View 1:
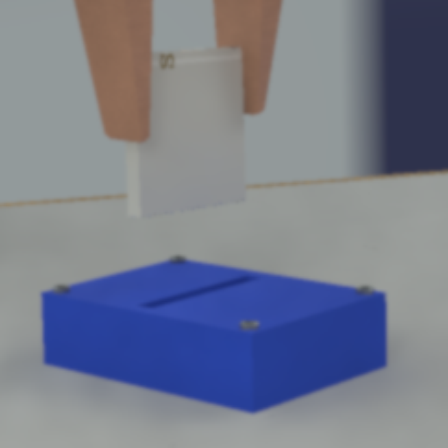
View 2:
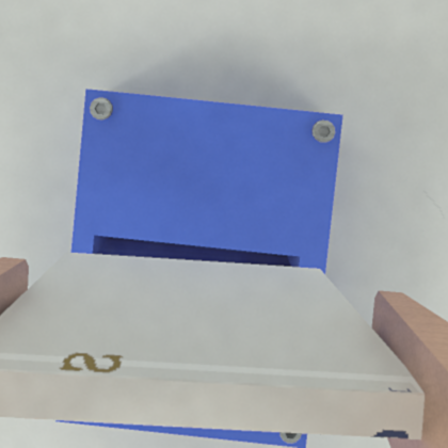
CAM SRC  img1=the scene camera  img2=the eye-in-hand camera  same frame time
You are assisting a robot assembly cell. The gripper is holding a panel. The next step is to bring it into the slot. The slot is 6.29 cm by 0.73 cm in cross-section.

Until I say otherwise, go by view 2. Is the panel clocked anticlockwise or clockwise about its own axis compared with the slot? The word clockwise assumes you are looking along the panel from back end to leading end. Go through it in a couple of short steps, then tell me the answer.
Across its leading end, its midline runs from [65, 264] to [318, 280]
Matched to the slot, that would run from [65, 261] to [318, 284]
So it's rolled about 2° anticlockwise
=> anticlockwise

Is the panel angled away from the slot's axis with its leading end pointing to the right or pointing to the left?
left

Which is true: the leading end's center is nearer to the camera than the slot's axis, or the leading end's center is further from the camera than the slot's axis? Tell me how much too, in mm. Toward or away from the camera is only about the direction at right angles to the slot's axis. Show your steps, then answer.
View 2: leading end at [193, 272], slot at [195, 257]
View 1: leading end at [188, 208], slot at [201, 291]
Let g be the gap along the axis, d the offset away from view 2's camera, and s the offset to the right in view 2
s ≈ 0.0 mm
In view 2 it looks 3.6 mm out along the axis: 0.29 g + 0.96 d = 3.6
In view 1 it looks 31.3 mm out along the axis: 0.97 g - 0.16 d + 0.16 s = 31.3
Solving: g = 31.3 mm, d = -5.7 mm
=> nearer, 5.7 mm

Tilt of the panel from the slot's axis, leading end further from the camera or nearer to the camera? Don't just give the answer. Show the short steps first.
Leading end at [193, 272]
50 mm back along its center line: [191, 368]
If it were straight, that would be at [174, 382]
The difference has a component of 15.6 px nearer to the camera
At about 6.68 px/mm, that's 15.6 / 6.68 = 2.3 mm
Its back end leans asin(2.3 / 50) = 3° that way, so its leading end points further from the camera
=> further

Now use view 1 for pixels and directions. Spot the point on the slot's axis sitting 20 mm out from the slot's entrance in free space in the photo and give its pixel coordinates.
[200, 239]

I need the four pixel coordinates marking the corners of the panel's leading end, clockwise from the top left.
[128, 216], [233, 199], [246, 200], [140, 217]

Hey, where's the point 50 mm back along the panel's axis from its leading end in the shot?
[184, 76]

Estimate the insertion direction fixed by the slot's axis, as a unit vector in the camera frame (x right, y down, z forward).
[0.04, 0.99, 0.14]

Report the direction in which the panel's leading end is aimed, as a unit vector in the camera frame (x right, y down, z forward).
[0.04, 1.00, 0.08]

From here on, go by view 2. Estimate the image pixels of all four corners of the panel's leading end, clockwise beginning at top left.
[66, 252], [319, 268], [317, 293], [64, 277]

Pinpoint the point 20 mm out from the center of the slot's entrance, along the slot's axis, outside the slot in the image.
[191, 279]

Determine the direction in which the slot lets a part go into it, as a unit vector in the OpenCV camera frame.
[0.01, -0.04, 1.00]

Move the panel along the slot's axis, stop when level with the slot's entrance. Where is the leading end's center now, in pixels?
[198, 239]

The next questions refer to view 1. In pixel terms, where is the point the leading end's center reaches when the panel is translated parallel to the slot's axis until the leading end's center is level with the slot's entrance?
[190, 289]

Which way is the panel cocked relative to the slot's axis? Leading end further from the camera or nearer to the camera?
nearer

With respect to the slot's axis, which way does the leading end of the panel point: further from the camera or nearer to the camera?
nearer
